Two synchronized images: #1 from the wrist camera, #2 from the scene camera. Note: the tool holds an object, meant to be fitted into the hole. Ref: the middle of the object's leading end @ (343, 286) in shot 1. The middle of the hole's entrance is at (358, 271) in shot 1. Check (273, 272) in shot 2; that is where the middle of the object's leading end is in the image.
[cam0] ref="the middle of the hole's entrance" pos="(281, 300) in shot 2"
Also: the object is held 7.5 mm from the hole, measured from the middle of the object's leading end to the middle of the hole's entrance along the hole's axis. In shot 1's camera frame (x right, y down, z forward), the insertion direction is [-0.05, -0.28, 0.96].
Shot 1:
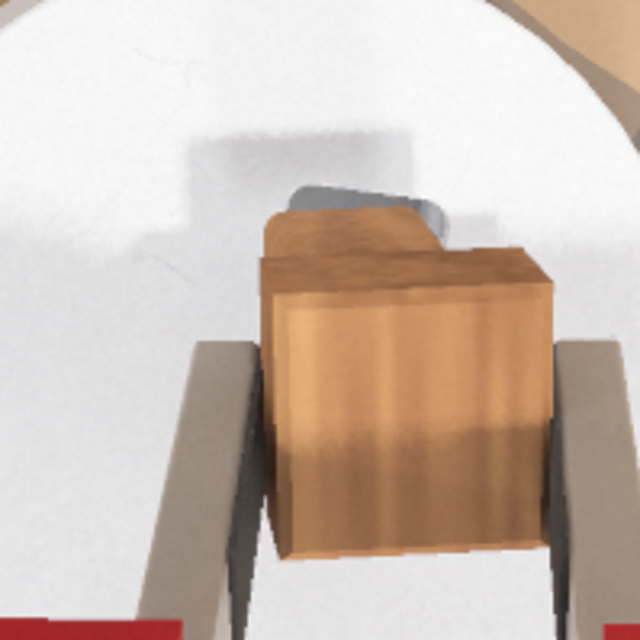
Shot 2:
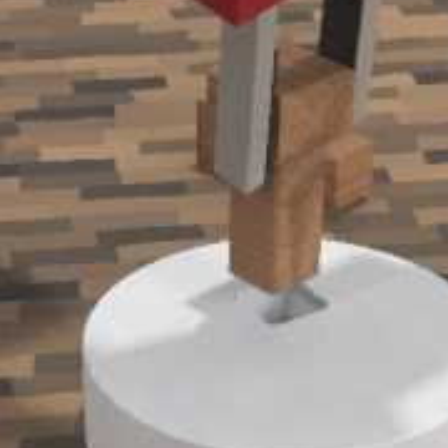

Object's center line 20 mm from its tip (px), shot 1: (371, 340)
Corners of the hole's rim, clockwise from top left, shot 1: (291, 182), (449, 202), (423, 357), (267, 338)
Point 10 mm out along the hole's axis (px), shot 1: (371, 295)
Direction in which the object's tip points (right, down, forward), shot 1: [-0.05, -0.28, 0.96]
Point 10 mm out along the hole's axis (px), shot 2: (282, 258)
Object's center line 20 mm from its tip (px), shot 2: (276, 186)
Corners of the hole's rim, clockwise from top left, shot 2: (231, 294), (290, 275), (331, 305), (271, 326)
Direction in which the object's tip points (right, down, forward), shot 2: [0.03, 0.78, 0.63]
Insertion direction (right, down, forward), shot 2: [0.03, 0.78, 0.63]
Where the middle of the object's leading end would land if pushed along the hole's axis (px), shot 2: (272, 303)
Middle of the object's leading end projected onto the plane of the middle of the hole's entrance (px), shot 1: (334, 268)

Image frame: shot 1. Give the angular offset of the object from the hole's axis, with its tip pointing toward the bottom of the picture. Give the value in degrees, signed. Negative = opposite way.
0

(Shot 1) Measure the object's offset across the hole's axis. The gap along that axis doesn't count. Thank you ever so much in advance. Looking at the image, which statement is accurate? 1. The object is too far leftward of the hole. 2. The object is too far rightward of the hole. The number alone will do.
1

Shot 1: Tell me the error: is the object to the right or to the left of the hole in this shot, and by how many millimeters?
To the left, 2.3 millimeters

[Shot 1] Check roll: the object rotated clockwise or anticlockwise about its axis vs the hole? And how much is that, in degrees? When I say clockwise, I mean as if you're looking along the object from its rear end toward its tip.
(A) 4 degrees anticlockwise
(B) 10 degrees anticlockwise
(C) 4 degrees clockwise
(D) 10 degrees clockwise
B

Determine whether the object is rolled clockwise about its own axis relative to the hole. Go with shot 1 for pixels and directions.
No
